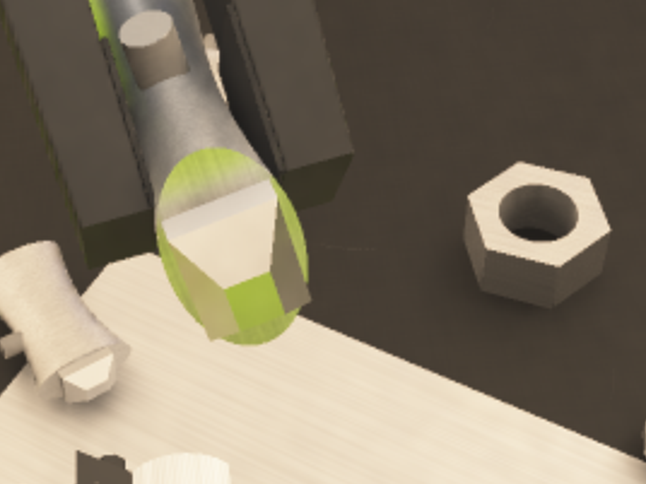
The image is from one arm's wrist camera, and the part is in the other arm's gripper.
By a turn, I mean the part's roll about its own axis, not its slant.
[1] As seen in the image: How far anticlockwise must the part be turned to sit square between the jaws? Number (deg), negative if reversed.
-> -7.9
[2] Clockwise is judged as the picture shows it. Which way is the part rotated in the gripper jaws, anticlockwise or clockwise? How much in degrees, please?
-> anticlockwise, 7.9 deg
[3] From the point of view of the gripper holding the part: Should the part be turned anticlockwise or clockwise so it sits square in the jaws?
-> anticlockwise
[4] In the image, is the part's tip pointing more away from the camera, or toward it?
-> toward
